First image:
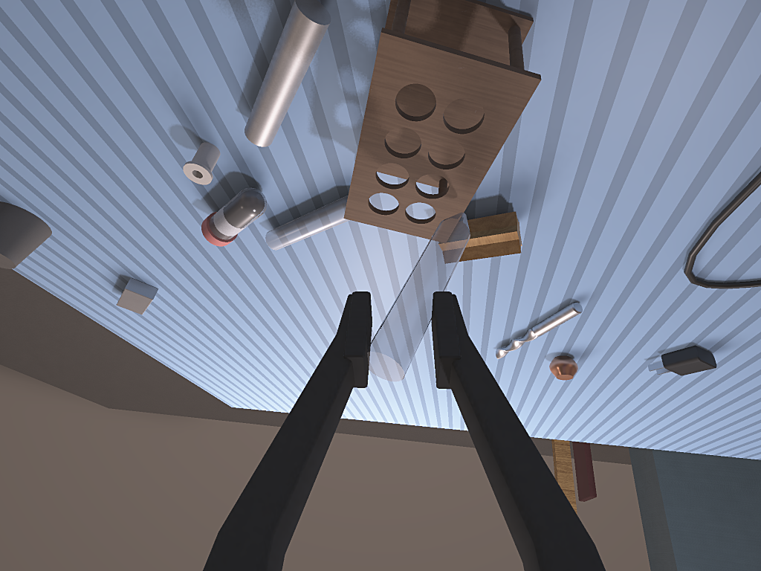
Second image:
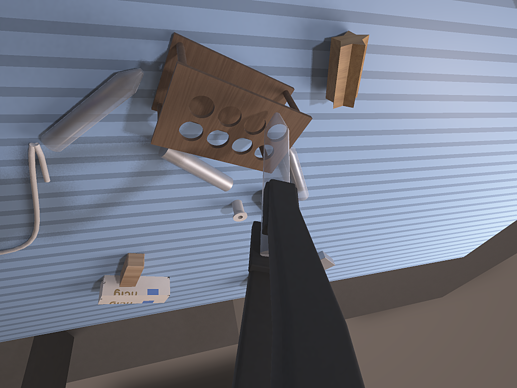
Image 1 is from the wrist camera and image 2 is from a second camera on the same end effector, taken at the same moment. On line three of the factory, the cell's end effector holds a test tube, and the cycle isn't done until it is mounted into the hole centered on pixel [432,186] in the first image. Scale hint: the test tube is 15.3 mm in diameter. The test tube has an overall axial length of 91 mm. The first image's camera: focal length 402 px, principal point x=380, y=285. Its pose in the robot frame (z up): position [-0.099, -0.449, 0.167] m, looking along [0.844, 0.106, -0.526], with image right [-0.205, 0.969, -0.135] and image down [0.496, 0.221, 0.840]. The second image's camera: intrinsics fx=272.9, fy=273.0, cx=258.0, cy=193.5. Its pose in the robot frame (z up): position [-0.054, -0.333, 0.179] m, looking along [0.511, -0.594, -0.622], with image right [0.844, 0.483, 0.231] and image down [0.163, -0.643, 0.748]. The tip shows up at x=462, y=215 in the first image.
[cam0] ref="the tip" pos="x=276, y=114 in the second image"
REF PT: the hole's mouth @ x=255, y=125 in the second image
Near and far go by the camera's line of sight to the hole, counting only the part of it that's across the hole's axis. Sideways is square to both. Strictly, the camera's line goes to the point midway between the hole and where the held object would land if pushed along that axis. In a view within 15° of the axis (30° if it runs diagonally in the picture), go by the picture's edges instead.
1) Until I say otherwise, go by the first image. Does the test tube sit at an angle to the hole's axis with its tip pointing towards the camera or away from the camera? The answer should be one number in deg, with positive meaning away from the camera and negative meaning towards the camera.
13

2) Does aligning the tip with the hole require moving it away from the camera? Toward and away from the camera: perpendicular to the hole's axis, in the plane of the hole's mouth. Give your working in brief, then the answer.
The first image: tip at x=462, y=215, hole at x=432, y=186
The second image: tip at x=276, y=114, hole at x=255, y=125
Let g be the gap along the axis, d the offset away from the first image's camera, and s the offset to the right in the first image
s ≈ 14.9 mm
In the first image it looks 12.3 mm out along the axis: 0.69 g + 0.72 d - 0.04 s = 12.3
In the second image it looks 15.7 mm across the axis (right is positive): 0.88 d + 0.48 s = 15.7
Solving: g = 8.6 mm, d = 9.7 mm
=> No

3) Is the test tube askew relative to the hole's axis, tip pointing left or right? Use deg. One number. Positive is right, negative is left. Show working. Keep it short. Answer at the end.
Tip at x=462, y=215
50 mm back along its center line: x=426, y=285
If it were straight, that would be at x=459, y=307
The difference has a component of 34.4 px left
At about 2.52 px/mm, that's 34.4 / 2.52 = 13.7 mm
Its back end leans asin(13.7 / 50) = 16° that way, so its tip points right
=> 16

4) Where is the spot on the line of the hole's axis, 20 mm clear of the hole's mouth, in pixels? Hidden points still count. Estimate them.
x=429, y=218

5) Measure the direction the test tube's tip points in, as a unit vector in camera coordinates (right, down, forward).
[0.42, -0.66, 0.63]

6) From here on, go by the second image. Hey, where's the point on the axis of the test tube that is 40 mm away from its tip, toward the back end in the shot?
x=276, y=166

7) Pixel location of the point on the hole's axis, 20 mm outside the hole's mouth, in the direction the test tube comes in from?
x=261, y=143

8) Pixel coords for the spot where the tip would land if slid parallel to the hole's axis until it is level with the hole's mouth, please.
x=273, y=107

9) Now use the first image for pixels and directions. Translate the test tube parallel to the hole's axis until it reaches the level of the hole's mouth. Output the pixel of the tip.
x=462, y=202
